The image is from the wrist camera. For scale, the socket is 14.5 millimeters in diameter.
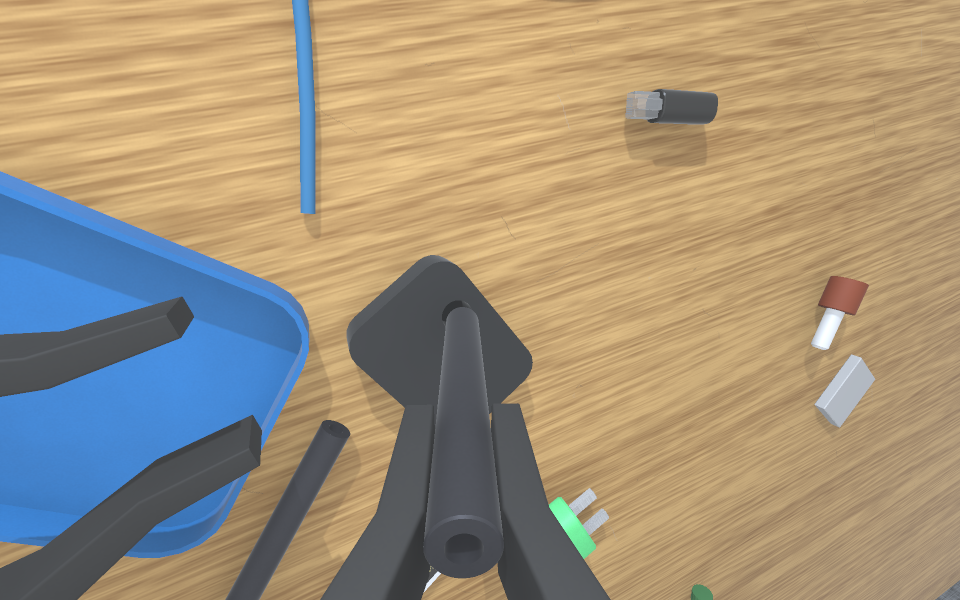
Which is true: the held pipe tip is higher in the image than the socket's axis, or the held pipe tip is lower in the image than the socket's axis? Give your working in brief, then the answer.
Tip at (462, 322), socket at (457, 315)
Gap along the axis ≈ 7.3 mm
Pushed straight in, it lands at (457, 317)
Its miss has a component of 1.9 px toward the bottom of the picture
Scale that way ≈ 2.09 px/mm
Offset = 1.9 / 2.09 = 0.9 mm
Answer: Lower

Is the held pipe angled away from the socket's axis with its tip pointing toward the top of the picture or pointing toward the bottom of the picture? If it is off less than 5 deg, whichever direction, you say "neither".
neither

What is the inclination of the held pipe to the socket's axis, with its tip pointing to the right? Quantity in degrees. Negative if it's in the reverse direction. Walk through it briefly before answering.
Tip at (462, 322)
50 mm back along its center line: (462, 374)
If it were straight, that would be at (509, 367)
The difference has a component of 44.7 px to the left
At about 2.86 px/mm, that's 44.7 / 2.86 = 15.6 mm
Its back end leans asin(15.6 / 50) = 18° that way, so its tip points to the right
Answer: 18

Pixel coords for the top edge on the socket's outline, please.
(457, 300)

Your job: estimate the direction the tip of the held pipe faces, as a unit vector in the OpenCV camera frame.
[-0.04, -0.29, 0.96]
